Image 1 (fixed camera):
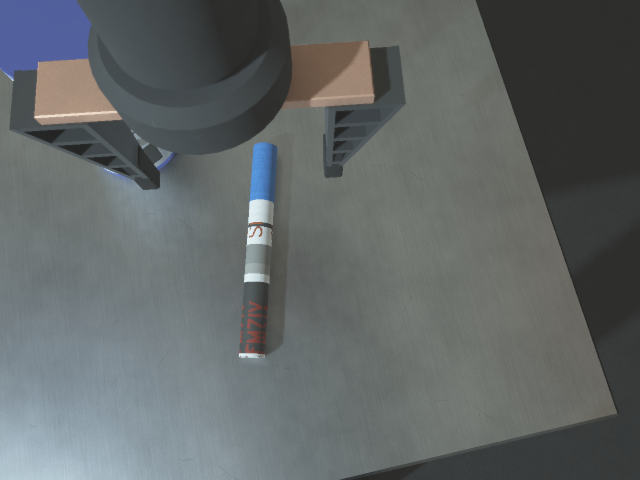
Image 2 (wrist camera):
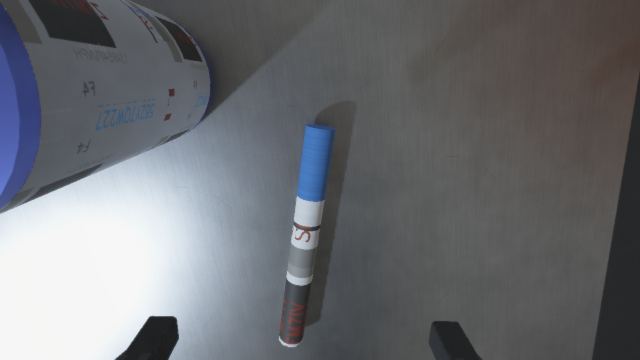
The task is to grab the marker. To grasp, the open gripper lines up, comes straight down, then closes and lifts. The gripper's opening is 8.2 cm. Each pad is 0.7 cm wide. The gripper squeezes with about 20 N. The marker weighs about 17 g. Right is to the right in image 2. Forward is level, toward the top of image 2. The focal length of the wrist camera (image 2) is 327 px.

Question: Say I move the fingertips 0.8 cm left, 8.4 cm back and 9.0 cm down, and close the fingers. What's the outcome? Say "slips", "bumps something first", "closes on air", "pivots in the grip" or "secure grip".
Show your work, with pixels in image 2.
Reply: Open fingertips: [236, 334] and [359, 336]
Their height above the table: 0.7 cm
Way in: clear.
The fingers overlap it by 0.9 cm from their tips.
Width at the pads: 1.5 cm
Once gripped, the pads press on it head-on.
Weight: about 17 g
Center of mass: [304, 242], 6.9 cm horizontally from the middle of where it's gripped
The pads can hold that.
Answer: secure grip
